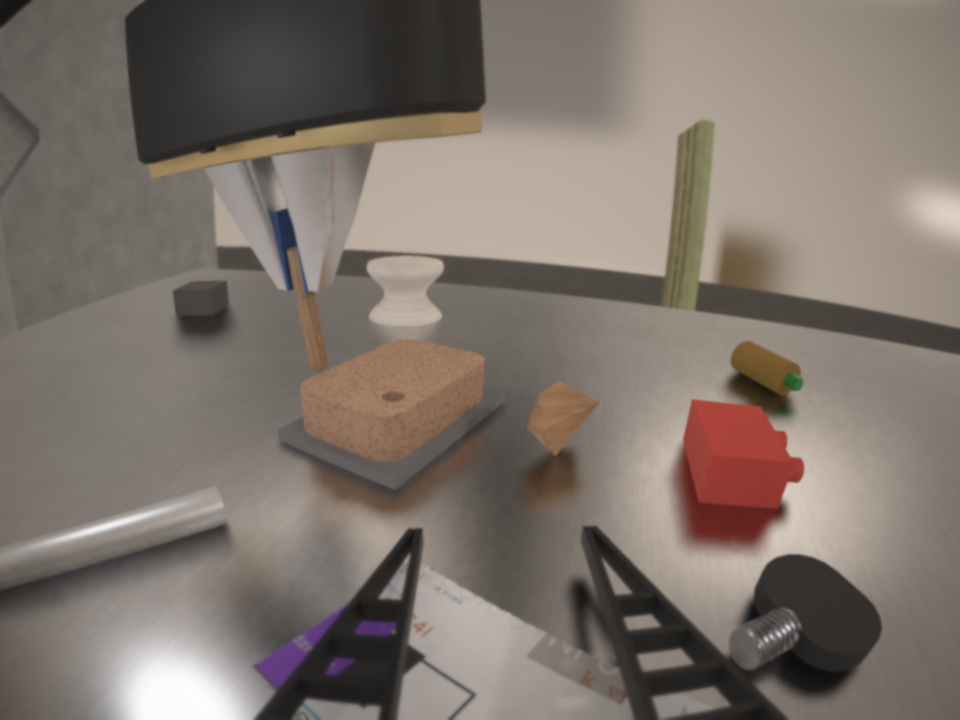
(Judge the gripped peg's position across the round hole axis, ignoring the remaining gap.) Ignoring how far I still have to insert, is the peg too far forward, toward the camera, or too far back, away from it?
It's too far back.
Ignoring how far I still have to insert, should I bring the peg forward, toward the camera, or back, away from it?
I should bring it forward.
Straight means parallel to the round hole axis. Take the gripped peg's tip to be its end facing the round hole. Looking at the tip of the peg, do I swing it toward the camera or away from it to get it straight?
Toward
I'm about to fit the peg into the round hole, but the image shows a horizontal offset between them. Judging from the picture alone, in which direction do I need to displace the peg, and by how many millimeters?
Right, 23 mm.
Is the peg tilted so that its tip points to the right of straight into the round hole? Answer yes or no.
yes
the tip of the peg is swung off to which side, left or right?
right
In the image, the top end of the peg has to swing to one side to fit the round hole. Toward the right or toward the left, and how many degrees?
Toward the right, 7°
